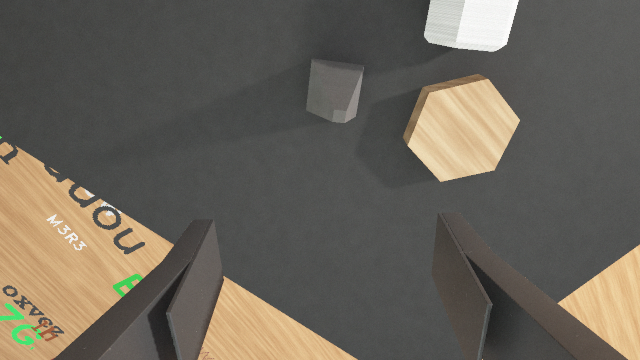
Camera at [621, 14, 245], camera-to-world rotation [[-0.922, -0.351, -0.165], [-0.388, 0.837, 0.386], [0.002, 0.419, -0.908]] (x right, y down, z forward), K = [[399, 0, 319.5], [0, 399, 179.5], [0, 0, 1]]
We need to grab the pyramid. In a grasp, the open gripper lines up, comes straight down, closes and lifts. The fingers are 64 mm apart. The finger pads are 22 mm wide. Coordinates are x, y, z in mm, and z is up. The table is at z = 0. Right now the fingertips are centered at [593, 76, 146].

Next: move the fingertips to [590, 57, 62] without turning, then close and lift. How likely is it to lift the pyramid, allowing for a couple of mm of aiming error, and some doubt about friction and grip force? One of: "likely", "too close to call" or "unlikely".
too close to call

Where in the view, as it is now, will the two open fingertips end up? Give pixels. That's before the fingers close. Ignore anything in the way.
[276, 118] and [412, 114]
